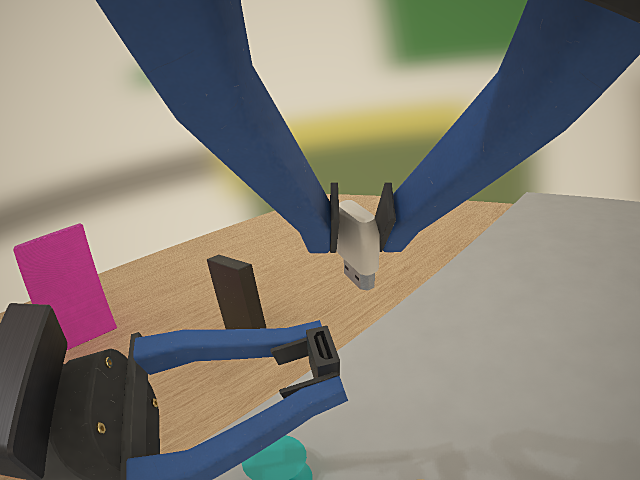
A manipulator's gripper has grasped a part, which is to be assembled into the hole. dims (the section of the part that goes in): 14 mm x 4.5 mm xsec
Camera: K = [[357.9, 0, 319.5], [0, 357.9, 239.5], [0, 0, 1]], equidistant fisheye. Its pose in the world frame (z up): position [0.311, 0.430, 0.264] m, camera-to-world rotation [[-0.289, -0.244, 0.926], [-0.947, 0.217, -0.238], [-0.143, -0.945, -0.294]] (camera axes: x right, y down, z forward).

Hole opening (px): (322, 345)
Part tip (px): (357, 279)
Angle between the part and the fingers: 31 degrees
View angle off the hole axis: 36 degrees
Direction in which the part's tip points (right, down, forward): [0.08, 0.80, 0.60]
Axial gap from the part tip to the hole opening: 28.5 mm
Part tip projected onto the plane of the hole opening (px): (354, 329)
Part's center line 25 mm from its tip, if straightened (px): (360, 220)

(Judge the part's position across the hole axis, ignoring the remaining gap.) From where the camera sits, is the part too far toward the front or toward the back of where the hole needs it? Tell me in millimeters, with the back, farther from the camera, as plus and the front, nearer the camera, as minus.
+8.0 mm

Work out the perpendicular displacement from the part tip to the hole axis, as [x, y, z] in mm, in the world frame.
[-2.6, 14.8, -1.0]

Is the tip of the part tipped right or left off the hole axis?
Right

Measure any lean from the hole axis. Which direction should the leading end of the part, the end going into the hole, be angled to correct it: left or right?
left

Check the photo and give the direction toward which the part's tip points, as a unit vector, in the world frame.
[0.34, -0.04, -0.94]

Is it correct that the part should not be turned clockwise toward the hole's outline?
No

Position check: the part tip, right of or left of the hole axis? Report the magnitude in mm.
Right, 12.7 mm

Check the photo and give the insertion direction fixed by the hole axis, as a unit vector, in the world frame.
[0.36, 0.00, -0.93]

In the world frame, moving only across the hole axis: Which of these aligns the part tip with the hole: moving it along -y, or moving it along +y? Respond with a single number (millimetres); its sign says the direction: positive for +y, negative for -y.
14.8
